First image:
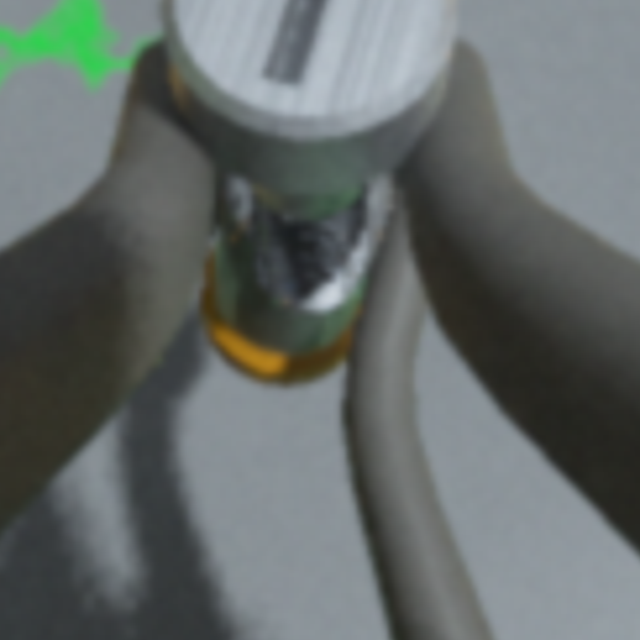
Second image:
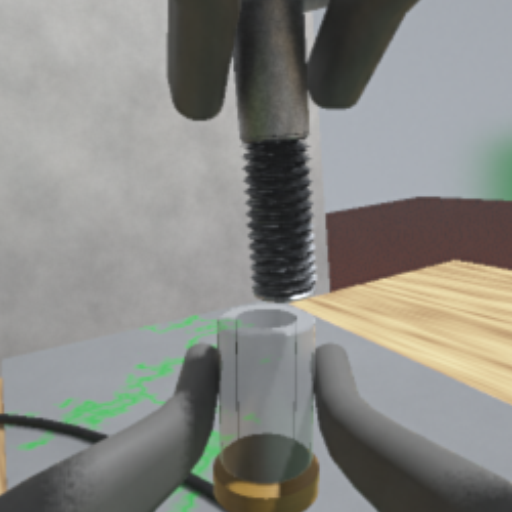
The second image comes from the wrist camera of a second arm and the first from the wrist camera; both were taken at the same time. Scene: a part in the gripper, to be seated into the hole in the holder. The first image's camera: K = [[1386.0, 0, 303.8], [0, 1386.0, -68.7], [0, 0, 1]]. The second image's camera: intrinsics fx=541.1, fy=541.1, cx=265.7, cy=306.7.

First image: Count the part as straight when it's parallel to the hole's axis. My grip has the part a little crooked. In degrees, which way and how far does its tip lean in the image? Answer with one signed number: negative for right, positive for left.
-4°
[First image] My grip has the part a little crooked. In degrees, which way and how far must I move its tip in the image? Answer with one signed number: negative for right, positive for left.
4°
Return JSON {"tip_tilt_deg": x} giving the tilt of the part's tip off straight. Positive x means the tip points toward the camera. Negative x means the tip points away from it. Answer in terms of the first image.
{"tip_tilt_deg": -3}
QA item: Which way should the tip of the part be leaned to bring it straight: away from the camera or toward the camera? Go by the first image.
The tip should be leaned 3° toward the camera.
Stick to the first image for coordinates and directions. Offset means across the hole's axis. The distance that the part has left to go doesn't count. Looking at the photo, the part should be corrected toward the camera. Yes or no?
No
